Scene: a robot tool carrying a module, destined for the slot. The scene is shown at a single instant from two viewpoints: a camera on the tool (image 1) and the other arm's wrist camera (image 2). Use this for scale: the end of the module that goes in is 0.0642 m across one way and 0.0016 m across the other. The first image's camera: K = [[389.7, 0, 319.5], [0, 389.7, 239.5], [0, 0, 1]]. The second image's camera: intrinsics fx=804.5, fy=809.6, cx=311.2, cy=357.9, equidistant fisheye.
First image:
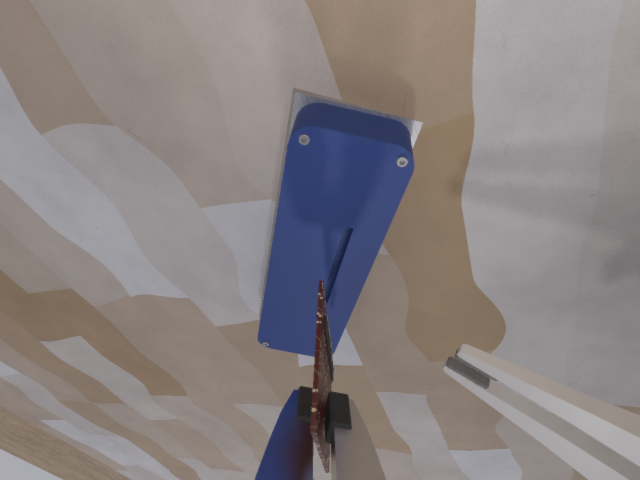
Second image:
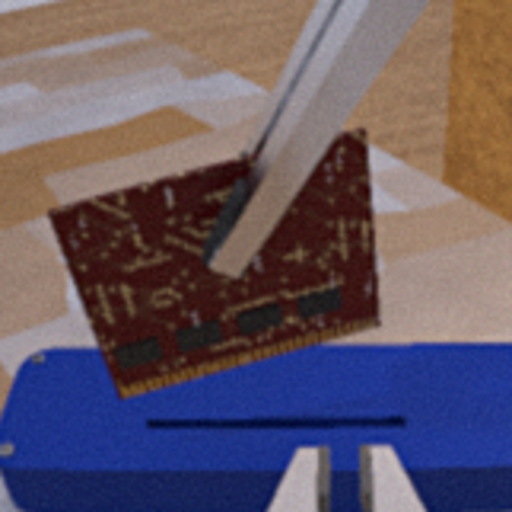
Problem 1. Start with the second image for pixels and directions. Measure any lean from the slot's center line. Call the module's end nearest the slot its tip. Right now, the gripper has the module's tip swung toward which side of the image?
Right
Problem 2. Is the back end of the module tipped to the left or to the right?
left
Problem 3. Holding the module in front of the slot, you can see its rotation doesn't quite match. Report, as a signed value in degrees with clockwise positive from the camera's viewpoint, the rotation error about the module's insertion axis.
-15.3 degrees
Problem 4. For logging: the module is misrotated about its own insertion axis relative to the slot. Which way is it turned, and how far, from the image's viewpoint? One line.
counterclockwise 15.3 degrees
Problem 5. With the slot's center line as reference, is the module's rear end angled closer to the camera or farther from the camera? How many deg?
3.6° closer
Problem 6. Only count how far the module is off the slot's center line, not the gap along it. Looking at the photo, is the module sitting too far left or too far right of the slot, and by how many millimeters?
Too far left, 4.9 mm
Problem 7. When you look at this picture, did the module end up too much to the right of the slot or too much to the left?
left
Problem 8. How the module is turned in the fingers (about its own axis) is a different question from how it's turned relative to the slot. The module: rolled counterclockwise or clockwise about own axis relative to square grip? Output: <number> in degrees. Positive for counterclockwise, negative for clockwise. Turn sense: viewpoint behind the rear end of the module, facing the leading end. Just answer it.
14.4
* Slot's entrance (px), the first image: [332, 277]
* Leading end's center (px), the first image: [326, 321]
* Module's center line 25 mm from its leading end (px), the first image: [324, 377]
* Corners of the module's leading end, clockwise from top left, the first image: [319, 281], [323, 281], [332, 350], [329, 350]
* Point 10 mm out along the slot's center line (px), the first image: [330, 294]
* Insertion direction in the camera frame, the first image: [0.10, -0.69, 0.72]
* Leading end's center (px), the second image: [250, 361]
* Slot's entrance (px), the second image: [275, 423]
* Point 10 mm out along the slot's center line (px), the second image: [273, 394]
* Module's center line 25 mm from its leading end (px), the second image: [232, 279]
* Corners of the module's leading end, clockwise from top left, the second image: [124, 394], [374, 324], [376, 328], [124, 399]
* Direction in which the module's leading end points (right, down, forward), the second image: [0.11, 0.70, 0.71]
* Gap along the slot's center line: 21.1 mm
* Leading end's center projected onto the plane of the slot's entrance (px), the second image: [255, 424]
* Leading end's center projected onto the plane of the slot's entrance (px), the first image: [330, 284]
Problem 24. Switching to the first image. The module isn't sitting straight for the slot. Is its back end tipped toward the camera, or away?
Away
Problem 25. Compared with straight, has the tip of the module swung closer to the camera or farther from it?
closer
